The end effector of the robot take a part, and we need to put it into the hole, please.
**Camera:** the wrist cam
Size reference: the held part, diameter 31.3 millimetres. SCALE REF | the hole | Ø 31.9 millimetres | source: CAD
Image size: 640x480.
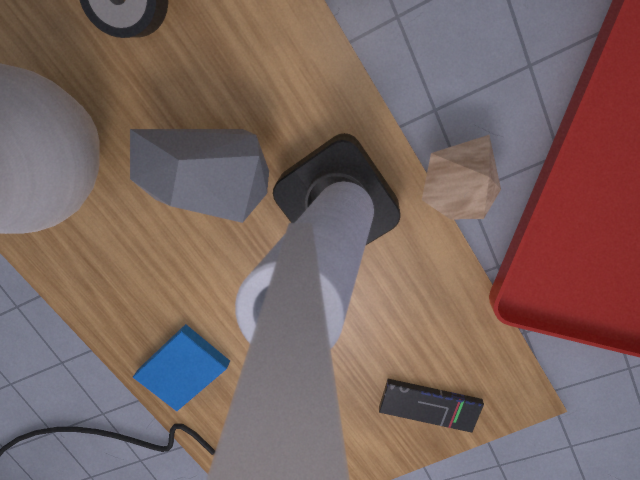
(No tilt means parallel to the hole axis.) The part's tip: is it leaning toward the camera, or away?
away

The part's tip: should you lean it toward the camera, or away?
toward

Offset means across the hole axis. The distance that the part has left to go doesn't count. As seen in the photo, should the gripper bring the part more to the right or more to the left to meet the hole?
It should bring it more to the left.

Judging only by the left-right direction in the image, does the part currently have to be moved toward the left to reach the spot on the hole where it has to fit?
Yes

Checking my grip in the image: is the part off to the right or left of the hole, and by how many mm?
Right, 5 mm

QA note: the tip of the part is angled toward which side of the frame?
Right

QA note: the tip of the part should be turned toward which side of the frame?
Left
